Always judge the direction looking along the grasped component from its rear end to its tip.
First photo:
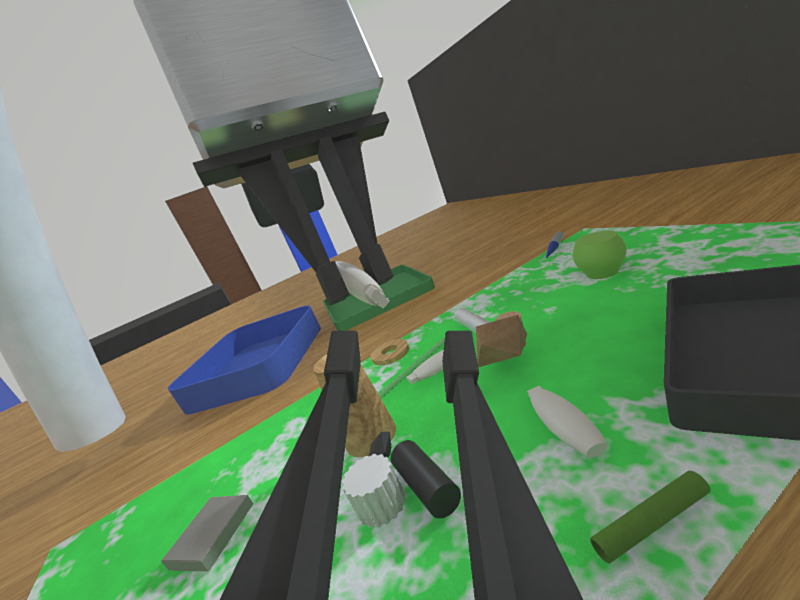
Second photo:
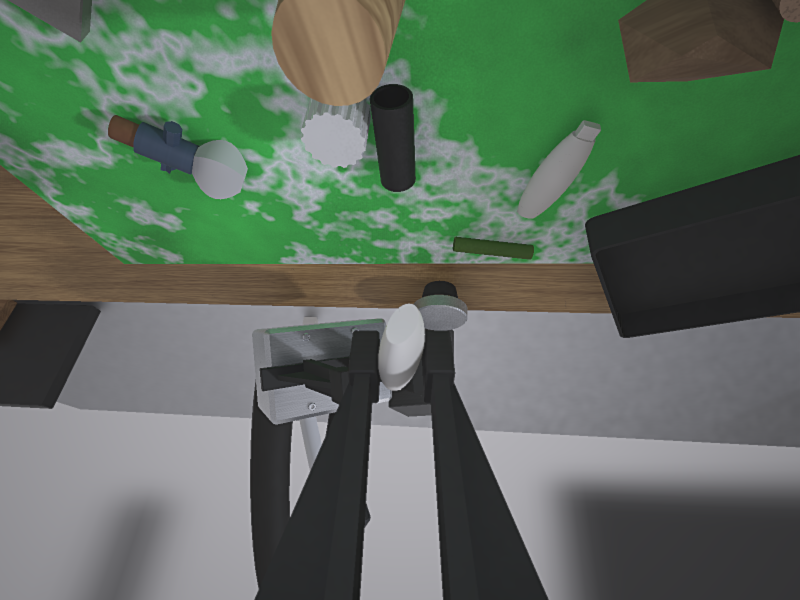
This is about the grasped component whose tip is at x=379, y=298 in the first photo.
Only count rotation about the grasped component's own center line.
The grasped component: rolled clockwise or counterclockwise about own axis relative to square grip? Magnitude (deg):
clockwise, 28°
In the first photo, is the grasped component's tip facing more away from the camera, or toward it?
toward
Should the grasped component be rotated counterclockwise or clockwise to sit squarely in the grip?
counterclockwise
